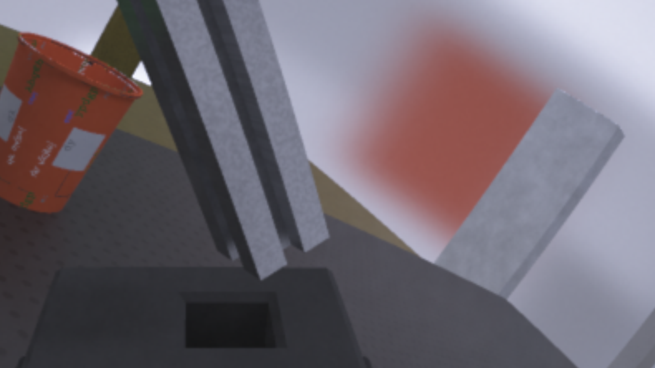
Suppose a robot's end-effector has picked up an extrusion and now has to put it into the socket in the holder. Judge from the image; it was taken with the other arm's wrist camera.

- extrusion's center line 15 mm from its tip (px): [234, 132]
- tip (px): [271, 243]
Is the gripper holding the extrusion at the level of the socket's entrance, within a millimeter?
no
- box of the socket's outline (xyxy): [184, 295, 277, 342]
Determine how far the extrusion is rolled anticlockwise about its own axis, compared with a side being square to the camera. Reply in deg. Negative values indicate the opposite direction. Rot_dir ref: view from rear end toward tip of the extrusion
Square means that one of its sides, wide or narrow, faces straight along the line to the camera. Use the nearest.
+25
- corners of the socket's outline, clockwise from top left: [185, 295], [268, 295], [277, 342], [184, 342]
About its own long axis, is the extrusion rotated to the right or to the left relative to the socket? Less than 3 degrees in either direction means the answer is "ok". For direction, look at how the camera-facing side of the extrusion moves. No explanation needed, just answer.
right
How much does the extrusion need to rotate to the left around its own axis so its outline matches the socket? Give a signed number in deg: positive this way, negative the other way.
+28
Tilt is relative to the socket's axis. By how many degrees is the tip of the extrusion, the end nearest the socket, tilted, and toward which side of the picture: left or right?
19° to the right
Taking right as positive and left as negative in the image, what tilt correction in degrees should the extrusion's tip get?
-19°
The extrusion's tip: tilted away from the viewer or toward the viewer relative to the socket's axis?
away
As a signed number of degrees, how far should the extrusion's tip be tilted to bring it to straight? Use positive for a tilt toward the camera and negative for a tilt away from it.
+7°
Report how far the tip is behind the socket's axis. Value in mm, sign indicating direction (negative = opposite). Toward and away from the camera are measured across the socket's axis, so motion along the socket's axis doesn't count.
0
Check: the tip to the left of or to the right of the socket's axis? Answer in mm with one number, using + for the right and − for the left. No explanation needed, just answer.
+5
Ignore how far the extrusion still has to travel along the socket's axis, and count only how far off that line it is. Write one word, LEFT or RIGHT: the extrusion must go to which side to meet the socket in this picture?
LEFT
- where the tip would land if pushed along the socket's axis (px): [266, 317]
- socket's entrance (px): [229, 318]
